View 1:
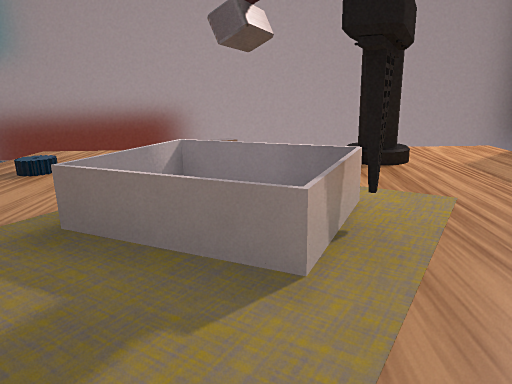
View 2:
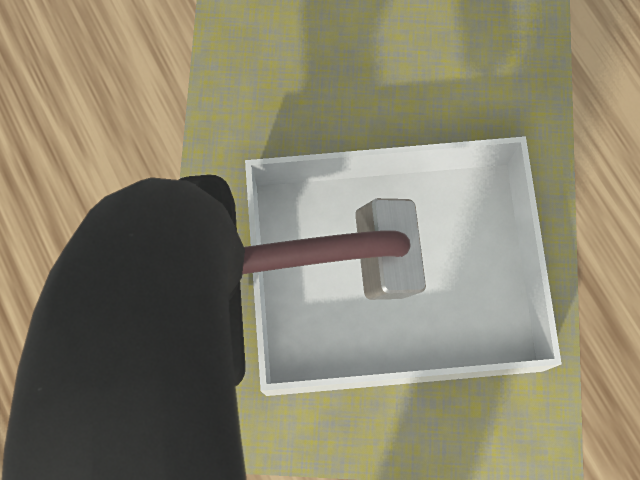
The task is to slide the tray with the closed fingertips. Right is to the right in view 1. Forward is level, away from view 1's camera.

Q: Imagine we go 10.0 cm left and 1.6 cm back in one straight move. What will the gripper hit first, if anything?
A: The tray
